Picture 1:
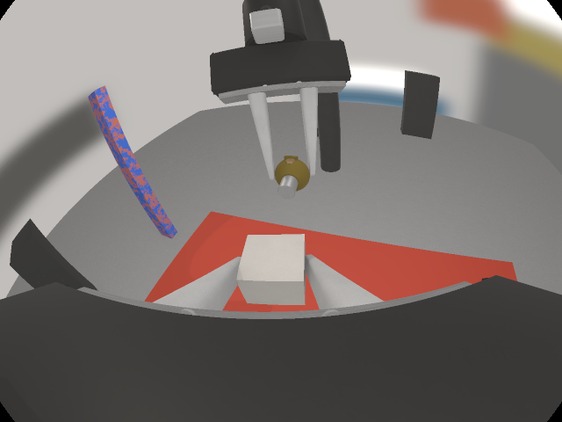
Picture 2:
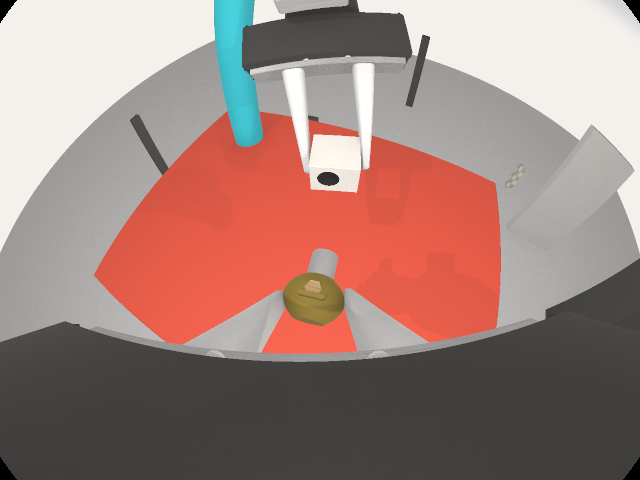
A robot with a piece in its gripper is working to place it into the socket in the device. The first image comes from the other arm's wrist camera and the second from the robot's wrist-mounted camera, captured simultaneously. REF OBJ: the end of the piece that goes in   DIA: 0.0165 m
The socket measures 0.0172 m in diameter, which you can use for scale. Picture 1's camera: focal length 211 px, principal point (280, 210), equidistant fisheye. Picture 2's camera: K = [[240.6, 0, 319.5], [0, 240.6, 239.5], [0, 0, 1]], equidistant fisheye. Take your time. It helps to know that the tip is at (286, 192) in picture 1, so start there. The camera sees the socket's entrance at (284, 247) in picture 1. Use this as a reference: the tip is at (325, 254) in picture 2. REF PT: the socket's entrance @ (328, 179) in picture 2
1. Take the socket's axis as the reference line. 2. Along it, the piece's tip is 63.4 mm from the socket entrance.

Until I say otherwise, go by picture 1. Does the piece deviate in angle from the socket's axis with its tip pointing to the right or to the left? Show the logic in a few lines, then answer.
Tip at (286, 192)
30 mm back along its center line: (292, 174)
If it were straight, that would be at (287, 176)
The difference has a component of 4.1 px to the right
At about 0.97 px/mm, that's 4.1 / 0.97 = 4.2 mm
Its back end leans asin(4.2 / 30) = 8° that way, so its tip points to the left
Answer: Left

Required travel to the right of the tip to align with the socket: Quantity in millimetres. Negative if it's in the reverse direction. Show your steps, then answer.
Tip at (286, 192), socket at (284, 247)
Gap along the axis ≈ 63.4 mm
Pushed straight in, it lands at (279, 243)
Its miss has a component of 5.4 px to the left
Scale that way ≈ 1.45 px/mm
Offset = 5.4 / 1.45 = 3.7 mm
Answer: 3.7

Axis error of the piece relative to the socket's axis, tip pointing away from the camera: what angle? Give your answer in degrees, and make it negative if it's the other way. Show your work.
Tip at (286, 192)
30 mm back along its center line: (292, 174)
If it were straight, that would be at (287, 176)
The difference has a component of 2.5 px nearer to the camera
At about 0.85 px/mm, that's 2.5 / 0.85 = 2.9 mm
Its back end leans asin(2.9 / 30) = 6° that way, so its tip points further from the camera
Answer: 6

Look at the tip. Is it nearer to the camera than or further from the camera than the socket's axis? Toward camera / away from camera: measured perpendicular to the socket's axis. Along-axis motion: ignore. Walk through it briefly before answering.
Picture 1: tip at (286, 192), socket at (284, 247)
Picture 2: tip at (325, 254), socket at (328, 179)
Let g be the gap along the axis, d the offset away from picture 1's camera, and s the offset to the right in picture 1
s ≈ -3.7 mm
In picture 1 it looks 49.8 mm out along the axis: 0.75 g - 0.66 d - 0.01 s = 49.8
In picture 2 it looks 46.7 mm out along the axis: 0.78 g + 0.61 d + 0.15 s = 46.7
Solving: g = 63.3 mm, d = -3.5 mm
Answer: Nearer
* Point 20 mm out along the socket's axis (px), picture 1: (286, 228)
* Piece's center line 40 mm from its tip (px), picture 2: (309, 316)
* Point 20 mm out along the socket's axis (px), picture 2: (326, 200)
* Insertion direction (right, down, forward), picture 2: [0.09, -0.91, 0.41]
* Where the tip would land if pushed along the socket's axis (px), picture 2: (332, 175)

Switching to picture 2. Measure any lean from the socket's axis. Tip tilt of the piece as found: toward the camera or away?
As found, the tip is tilted 4° away from the camera.

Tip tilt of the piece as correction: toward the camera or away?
As correction, the tip should be tilted 4° toward the camera.

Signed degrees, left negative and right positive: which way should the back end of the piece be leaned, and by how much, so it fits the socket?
+9°

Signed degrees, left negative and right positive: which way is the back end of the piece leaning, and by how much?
-9°
